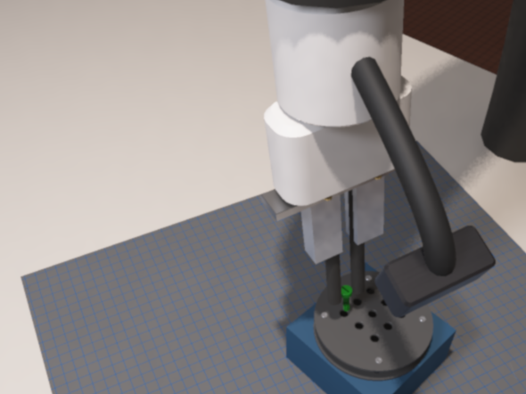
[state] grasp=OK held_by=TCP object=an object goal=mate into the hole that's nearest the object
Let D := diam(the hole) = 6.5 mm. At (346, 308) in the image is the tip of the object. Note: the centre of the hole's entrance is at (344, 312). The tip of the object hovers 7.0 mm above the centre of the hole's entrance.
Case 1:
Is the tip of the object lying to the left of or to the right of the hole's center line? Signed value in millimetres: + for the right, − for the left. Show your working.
Bottom at (346, 308), hole at (344, 312)
Gap along the axis ≈ 7.0 mm
Pushed straight in, it lands at (345, 314)
Its miss has a component of 1.7 px to the right
Scale that way ≈ 1.33 px/mm
Offset = 1.7 / 1.33 = 1.3 mm
So: 1.3

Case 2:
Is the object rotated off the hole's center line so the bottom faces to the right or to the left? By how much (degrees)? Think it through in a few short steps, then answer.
Bottom at (346, 308)
20 mm back along its center line: (345, 291)
If it were straight, that would be at (348, 293)
The difference has a component of 3.0 px to the left
At about 1.39 px/mm, that's 3.0 / 1.39 = 2.2 mm
Its tail end leans asin(2.2 / 20) = 6° that way, so its bottom points to the right
So: Right, 6°

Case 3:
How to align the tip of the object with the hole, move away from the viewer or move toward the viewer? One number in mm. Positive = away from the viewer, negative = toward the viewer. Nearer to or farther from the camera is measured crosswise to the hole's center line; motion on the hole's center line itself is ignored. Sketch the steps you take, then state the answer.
Bottom at (346, 308), hole at (344, 312)
Gap along the axis ≈ 7.0 mm
Pushed straight in, it lands at (345, 314)
Its miss has a component of 1.0 px toward the viewer
Scale that way ≈ 1.1 px/mm
Offset = 1.0 / 1.1 = 0.9 mm
So: 0.9

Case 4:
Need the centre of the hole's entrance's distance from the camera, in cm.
49.2 cm
